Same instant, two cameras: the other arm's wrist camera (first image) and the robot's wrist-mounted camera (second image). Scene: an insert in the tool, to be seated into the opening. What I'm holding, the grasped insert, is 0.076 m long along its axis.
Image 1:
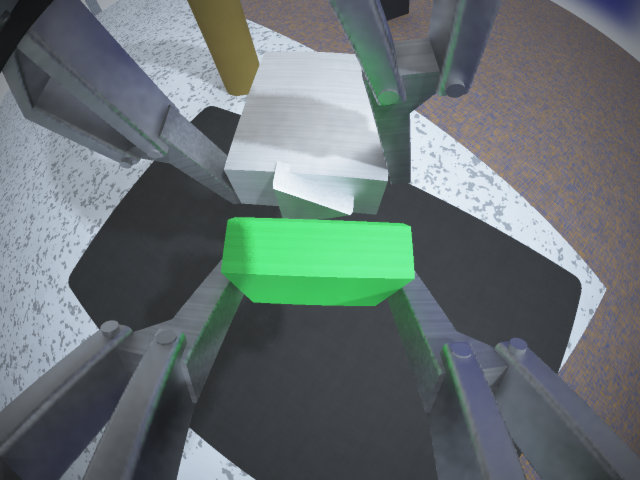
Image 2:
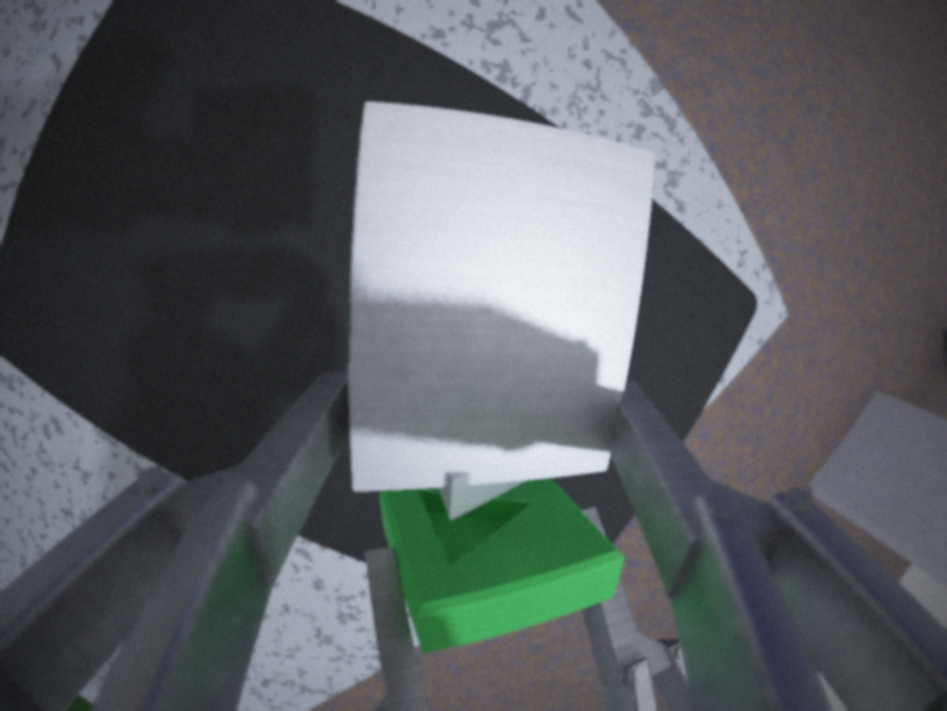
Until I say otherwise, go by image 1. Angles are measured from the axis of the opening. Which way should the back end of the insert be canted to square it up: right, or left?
It should be canted left.

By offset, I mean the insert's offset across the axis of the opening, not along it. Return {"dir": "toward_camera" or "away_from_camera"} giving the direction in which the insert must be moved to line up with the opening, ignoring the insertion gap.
{"dir": "away_from_camera"}

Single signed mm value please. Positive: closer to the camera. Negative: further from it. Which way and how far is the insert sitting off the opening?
4
